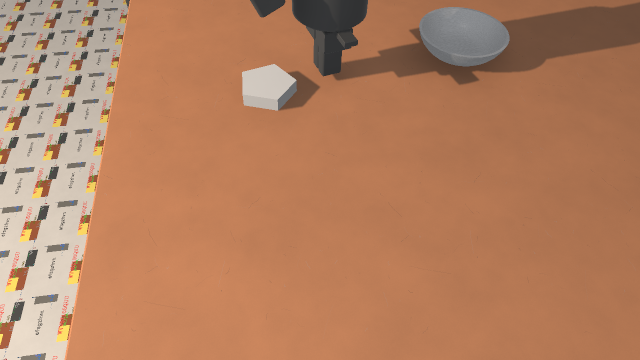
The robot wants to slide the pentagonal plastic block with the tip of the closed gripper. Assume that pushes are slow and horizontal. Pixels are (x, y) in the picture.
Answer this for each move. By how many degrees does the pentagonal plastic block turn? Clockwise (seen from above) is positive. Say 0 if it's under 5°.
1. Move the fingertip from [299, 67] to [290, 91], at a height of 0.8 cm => 32
